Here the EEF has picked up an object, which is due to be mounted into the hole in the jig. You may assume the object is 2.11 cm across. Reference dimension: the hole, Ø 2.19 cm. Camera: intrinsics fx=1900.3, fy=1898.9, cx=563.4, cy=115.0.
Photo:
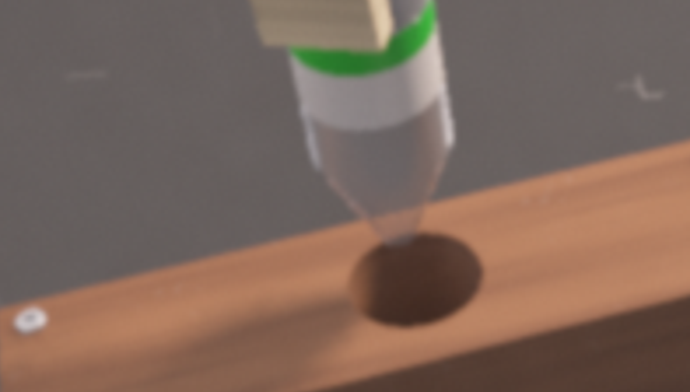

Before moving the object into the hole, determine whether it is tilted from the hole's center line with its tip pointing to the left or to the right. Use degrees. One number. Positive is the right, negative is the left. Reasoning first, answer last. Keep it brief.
Tip at [398, 233]
30 mm back along its center line: [371, 86]
If it were straight, that would be at [369, 85]
The difference has a component of 1.9 px to the right
At about 6.84 px/mm, that's 1.9 / 6.84 = 0.3 mm
Its tail end leans asin(0.3 / 30) = 1° that way, so its tip points to the left
=> -1
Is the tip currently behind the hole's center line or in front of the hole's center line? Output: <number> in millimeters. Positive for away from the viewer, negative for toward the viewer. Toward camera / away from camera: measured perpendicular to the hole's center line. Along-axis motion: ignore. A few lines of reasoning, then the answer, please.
Tip at [398, 233], hole at [415, 278]
Gap along the axis ≈ 9.0 mm
Pushed straight in, it lands at [406, 274]
Its miss has a component of 5.7 px away from the viewer
Scale that way ≈ 4.31 px/mm
Offset = 5.7 / 4.31 = 1.3 mm
=> 1.3
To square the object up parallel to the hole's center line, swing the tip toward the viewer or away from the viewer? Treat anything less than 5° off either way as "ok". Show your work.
Tip at [398, 233]
30 mm back along its center line: [371, 86]
If it were straight, that would be at [369, 85]
The difference has a component of 2.3 px toward the viewer
At about 4.16 px/mm, that's 2.3 / 4.16 = 0.6 mm
Its tail end leans asin(0.6 / 30) = 1° that way, so its tip points away from the viewer
=> ok
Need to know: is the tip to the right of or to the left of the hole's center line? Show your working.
Tip at [398, 233], hole at [415, 278]
Gap along the axis ≈ 9.0 mm
Pushed straight in, it lands at [406, 274]
Its miss has a component of 8.1 px to the left
Scale that way ≈ 6.29 px/mm
Offset = 8.1 / 6.29 = 1.3 mm
=> Left
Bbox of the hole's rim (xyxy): [347, 231, 482, 328]
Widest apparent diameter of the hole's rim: 137 px
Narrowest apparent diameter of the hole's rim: 94 px
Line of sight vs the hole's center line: 46°
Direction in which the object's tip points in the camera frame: [0.07, 0.76, 0.65]
